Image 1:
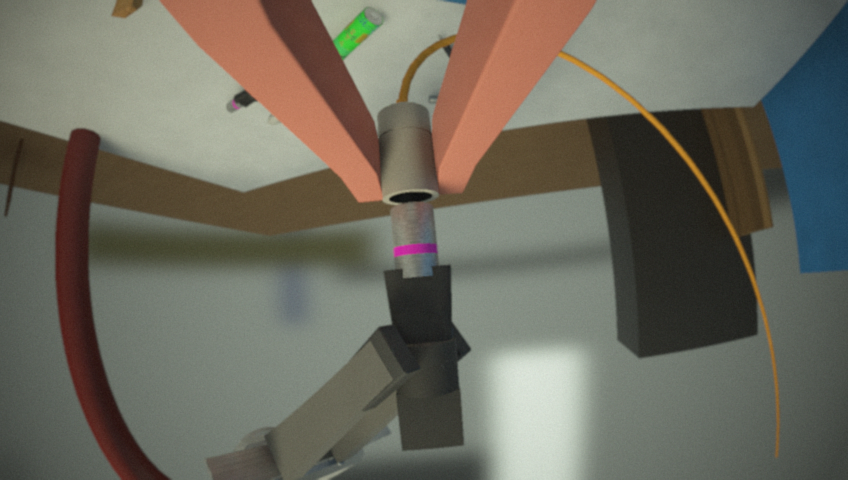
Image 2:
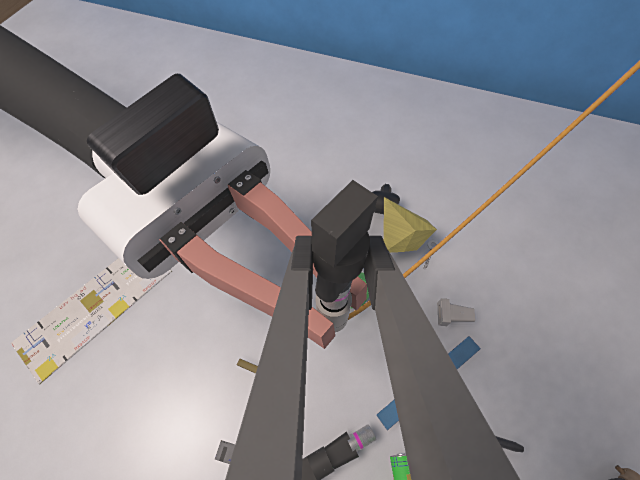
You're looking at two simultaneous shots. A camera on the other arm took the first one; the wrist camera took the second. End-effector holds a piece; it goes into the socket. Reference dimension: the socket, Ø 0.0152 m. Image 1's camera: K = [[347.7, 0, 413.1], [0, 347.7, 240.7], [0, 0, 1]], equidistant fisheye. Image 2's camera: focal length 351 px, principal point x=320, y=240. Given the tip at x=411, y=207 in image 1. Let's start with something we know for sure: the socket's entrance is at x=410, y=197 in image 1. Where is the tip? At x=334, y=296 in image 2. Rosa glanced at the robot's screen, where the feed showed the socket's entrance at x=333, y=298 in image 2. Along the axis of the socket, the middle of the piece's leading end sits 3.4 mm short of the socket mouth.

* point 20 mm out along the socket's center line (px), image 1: x=416, y=255
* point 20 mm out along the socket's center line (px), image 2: x=335, y=284
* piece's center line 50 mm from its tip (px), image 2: x=339, y=254
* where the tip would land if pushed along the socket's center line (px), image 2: x=333, y=298
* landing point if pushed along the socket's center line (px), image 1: x=410, y=197
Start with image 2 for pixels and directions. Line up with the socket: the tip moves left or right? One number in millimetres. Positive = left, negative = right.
0.0
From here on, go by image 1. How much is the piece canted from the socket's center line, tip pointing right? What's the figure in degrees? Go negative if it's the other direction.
0.1
